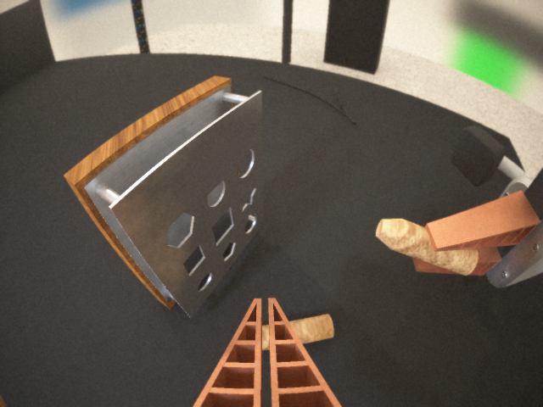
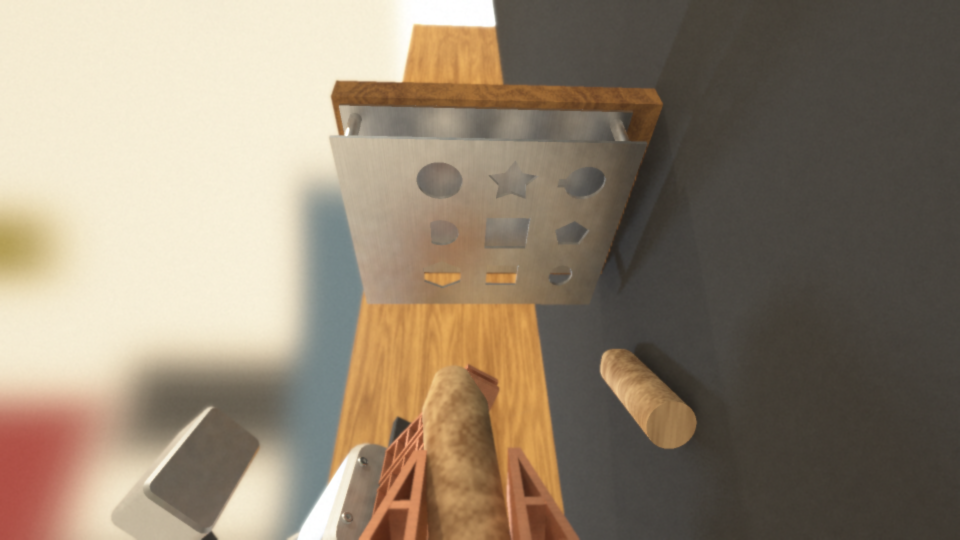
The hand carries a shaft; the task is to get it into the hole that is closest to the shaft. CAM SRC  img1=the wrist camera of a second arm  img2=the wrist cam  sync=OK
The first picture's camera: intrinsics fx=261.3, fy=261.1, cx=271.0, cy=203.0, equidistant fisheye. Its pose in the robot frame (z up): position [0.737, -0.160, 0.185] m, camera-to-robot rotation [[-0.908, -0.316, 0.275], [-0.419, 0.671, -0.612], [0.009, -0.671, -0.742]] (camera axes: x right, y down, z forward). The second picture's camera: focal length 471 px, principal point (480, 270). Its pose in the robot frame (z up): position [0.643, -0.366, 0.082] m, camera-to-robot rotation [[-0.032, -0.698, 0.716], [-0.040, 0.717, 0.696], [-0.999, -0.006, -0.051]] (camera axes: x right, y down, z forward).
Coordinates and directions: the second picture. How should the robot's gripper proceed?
Tilt the shaft's back end 5.5° left and 9.3° farther from the camera, pivoting on its leading end. Shift the shaft 5.6 mm left and 2.1 mm closer to the camera. Then guide it straight in.
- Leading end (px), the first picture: (379, 227)
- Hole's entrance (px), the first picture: (246, 163)
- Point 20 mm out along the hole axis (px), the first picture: (275, 175)
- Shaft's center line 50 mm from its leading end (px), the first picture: (454, 255)
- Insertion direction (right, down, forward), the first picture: [-0.87, -0.37, 0.33]
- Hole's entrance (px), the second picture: (439, 181)
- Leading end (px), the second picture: (451, 376)
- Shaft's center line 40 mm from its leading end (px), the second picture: (468, 527)
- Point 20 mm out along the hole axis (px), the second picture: (438, 216)
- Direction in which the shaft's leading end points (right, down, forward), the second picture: [-0.14, -0.64, 0.76]
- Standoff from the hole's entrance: 83.1 mm
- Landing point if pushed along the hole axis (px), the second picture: (453, 185)
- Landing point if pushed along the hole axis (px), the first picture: (244, 173)
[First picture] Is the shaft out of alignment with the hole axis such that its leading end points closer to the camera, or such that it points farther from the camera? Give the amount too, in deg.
Closer, 10.5°
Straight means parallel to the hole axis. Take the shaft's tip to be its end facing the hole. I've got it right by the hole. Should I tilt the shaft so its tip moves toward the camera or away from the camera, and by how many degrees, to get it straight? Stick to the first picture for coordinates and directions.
Tip away from the camera, 10.5°
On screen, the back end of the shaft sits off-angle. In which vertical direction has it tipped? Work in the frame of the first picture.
Up
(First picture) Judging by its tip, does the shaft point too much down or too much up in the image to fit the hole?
down
